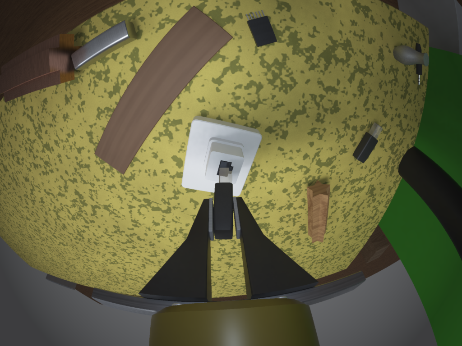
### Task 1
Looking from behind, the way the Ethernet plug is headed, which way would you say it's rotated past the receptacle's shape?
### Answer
Counterclockwise.
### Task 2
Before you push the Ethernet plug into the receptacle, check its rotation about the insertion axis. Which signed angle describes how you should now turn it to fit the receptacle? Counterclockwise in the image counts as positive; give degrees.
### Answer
-16°
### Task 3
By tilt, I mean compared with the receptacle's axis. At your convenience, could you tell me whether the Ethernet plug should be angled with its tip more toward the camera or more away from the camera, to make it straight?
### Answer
Away
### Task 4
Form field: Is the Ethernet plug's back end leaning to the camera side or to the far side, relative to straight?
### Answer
The back end leans 15° to the far side.
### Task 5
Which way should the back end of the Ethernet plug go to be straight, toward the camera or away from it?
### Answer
Toward the camera, by 15°.
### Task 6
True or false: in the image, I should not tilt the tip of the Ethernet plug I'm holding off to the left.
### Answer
False
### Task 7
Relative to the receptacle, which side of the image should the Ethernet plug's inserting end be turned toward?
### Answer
Left
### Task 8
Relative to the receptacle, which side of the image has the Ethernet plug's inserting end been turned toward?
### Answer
Right
